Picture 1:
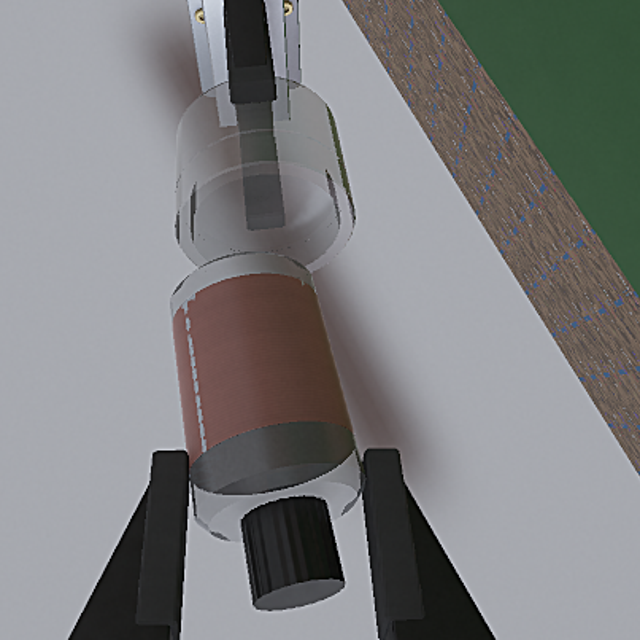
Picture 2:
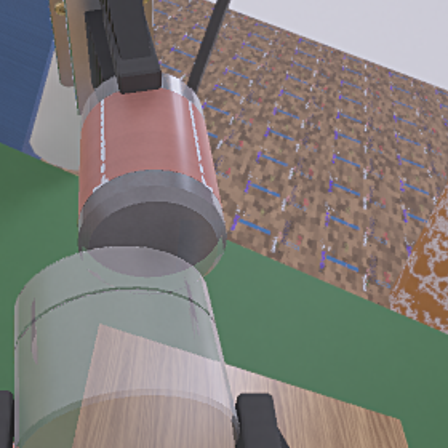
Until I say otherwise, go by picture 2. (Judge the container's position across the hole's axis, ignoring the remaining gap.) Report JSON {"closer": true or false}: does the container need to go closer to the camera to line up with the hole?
{"closer": false}

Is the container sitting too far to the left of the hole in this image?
No

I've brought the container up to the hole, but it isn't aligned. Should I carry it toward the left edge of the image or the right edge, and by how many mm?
The left edge, 9.1 mm

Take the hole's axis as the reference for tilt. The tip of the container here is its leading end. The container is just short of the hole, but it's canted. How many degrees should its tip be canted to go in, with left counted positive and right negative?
-4.1°

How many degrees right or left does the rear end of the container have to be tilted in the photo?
4.1° left.

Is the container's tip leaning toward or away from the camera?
It's leaning toward the camera.

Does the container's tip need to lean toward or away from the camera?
It needs to lean away from the camera.
